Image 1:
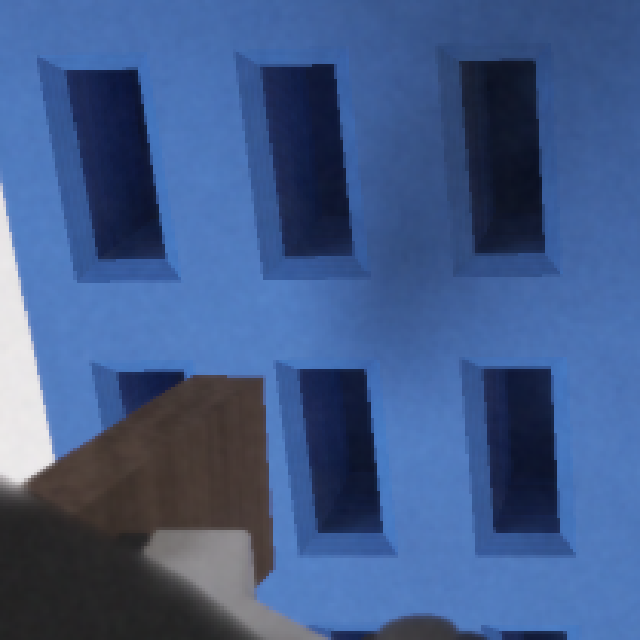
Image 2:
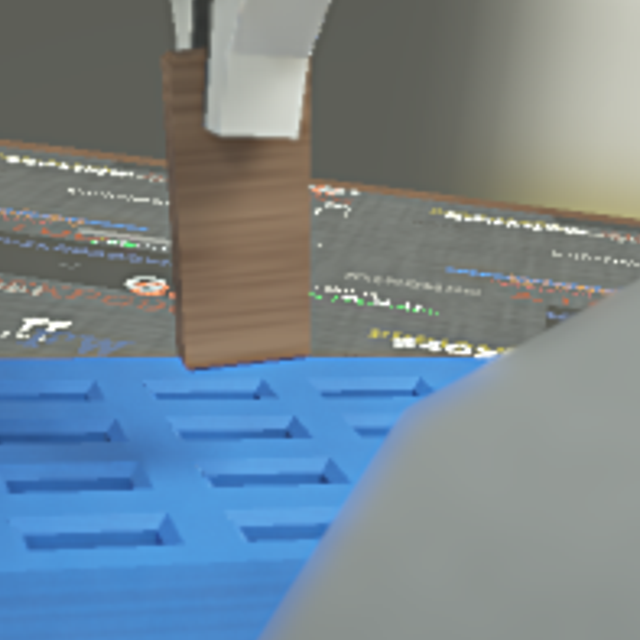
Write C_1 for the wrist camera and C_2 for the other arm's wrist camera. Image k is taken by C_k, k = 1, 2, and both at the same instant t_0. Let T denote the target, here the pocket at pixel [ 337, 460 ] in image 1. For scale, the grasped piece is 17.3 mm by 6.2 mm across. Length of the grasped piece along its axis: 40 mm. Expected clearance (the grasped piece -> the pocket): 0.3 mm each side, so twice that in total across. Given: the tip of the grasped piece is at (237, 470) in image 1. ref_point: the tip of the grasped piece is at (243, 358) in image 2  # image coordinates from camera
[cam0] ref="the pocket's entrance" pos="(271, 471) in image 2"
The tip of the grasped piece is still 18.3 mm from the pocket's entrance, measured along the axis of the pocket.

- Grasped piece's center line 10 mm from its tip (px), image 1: (195, 506)
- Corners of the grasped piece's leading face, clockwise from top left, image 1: (205, 381), (258, 383), (268, 557), (217, 554)
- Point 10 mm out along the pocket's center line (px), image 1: (313, 502)
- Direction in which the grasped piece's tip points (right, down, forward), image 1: [0.11, -0.28, 0.95]
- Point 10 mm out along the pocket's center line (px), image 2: (278, 406)
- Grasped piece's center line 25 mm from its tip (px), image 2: (238, 173)
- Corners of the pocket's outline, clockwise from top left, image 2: (206, 464), (322, 461), (337, 478), (218, 482)
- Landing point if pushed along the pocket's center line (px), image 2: (232, 483)
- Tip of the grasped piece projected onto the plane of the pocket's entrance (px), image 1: (291, 394)
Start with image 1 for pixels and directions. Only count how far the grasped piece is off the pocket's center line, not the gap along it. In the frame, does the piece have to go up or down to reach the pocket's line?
It has to go down in the frame.
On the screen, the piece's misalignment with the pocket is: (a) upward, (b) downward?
(a) upward
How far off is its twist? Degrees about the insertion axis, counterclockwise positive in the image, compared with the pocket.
-2
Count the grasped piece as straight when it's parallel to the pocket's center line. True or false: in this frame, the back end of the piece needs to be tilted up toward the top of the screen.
False
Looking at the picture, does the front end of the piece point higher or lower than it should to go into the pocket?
lower
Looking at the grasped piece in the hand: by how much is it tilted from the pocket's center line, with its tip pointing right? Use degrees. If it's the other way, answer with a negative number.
+2
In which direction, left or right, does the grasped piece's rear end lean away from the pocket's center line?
Left
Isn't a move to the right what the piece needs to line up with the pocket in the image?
Yes
